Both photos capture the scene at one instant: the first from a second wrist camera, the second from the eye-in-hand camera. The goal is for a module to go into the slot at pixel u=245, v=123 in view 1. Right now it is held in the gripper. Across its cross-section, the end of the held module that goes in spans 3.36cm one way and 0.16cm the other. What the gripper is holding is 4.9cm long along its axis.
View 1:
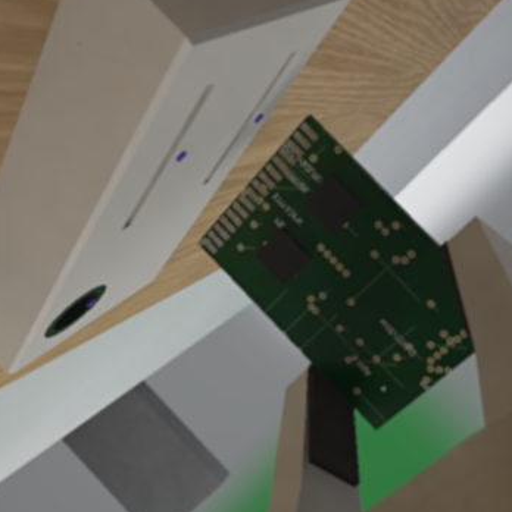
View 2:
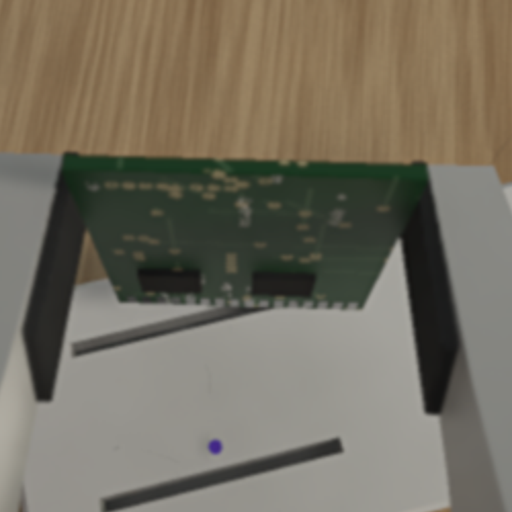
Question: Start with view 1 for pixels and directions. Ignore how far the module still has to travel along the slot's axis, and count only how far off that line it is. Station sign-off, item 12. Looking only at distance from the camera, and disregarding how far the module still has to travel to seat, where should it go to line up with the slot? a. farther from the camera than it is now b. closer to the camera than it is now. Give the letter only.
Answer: b
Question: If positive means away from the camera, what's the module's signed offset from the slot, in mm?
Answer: +4 mm
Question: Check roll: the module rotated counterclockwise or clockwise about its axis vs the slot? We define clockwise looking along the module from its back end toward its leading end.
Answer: Clockwise
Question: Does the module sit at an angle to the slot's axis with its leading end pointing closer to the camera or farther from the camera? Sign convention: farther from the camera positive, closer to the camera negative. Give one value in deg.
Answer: 0
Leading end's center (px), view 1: (250, 181)
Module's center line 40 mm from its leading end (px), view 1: (404, 340)
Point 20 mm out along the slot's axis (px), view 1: (324, 204)
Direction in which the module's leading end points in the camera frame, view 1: [-0.69, -0.72, 0.06]
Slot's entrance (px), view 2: (186, 322)
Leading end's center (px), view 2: (240, 301)
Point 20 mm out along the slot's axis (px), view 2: (179, 286)
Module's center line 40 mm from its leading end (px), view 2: (243, 201)
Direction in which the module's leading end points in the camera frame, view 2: [0.01, 0.36, 0.93]
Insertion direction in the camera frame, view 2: [0.01, 0.36, 0.93]
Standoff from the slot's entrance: 7 mm
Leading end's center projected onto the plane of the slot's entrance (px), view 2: (240, 313)
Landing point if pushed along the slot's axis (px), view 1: (224, 153)
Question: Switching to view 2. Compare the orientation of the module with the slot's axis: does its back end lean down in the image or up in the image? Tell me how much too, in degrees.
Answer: 0 degrees
